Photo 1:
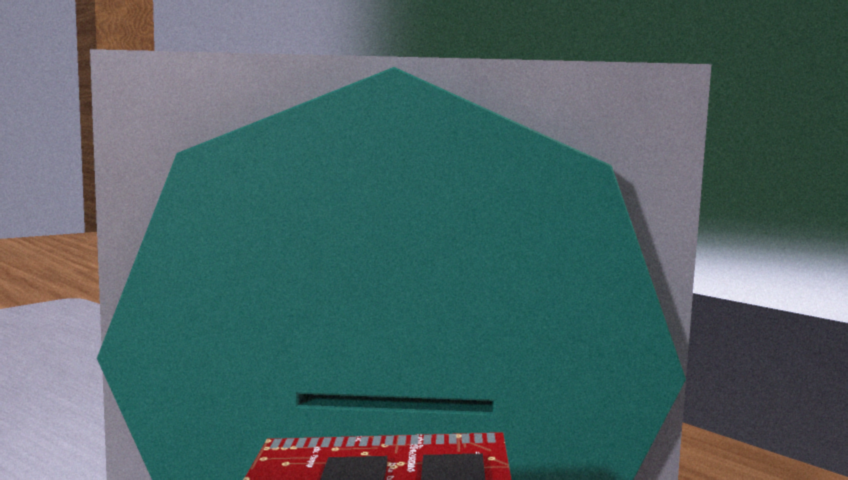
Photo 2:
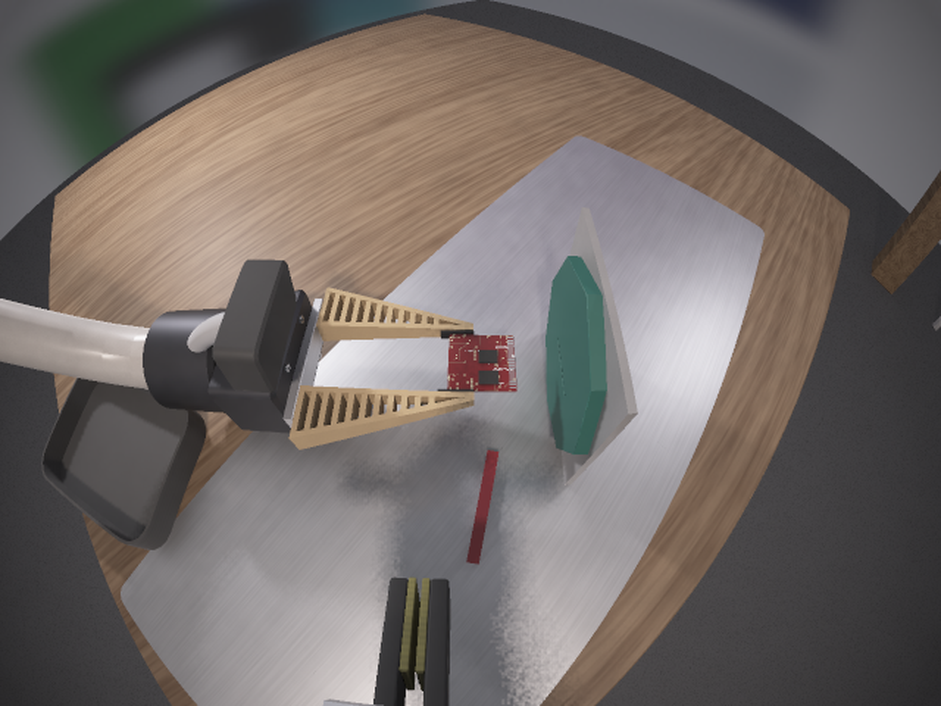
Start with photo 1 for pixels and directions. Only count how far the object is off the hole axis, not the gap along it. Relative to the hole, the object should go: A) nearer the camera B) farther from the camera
B
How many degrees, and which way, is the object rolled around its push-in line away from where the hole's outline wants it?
4° counterclockwise.
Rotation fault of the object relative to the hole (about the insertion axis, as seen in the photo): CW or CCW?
CCW
